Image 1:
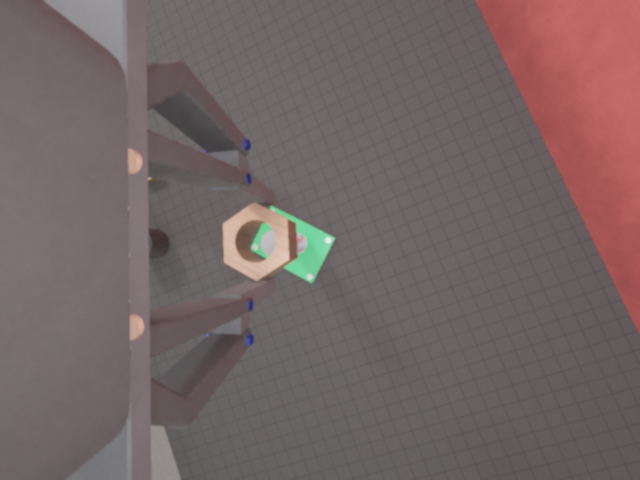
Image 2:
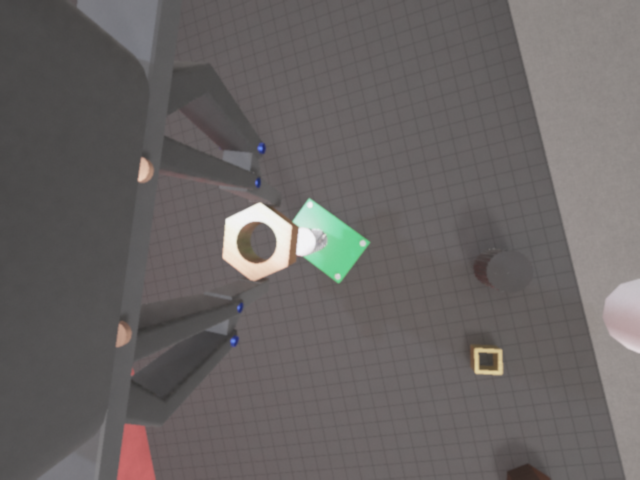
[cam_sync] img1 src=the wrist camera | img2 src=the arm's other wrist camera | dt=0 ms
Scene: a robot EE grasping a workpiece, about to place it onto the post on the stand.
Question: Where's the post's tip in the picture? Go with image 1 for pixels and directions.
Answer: (273, 242)

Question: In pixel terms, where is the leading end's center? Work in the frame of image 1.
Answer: (268, 242)

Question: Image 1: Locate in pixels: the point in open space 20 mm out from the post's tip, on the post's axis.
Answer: (264, 242)

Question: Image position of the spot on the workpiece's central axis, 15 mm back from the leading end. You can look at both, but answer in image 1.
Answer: (258, 241)

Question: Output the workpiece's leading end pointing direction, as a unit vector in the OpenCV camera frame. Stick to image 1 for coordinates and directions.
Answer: [0.17, 0.04, 0.98]

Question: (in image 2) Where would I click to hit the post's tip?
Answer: (301, 241)

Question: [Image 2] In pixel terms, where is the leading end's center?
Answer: (268, 240)

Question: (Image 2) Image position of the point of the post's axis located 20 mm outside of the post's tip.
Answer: (296, 242)

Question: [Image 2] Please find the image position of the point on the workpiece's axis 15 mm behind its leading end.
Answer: (259, 241)

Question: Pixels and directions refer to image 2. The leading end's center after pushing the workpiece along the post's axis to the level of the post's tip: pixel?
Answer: (287, 239)

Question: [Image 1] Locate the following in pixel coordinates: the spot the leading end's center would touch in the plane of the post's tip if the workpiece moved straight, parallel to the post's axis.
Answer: (287, 242)

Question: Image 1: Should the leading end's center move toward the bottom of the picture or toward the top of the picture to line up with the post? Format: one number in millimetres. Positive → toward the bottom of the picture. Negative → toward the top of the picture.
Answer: 0.5

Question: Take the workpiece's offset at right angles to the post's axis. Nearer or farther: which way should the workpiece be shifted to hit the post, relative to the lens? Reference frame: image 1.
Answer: Farther

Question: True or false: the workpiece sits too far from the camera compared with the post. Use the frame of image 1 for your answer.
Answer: False

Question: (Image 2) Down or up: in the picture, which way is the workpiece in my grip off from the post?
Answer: up
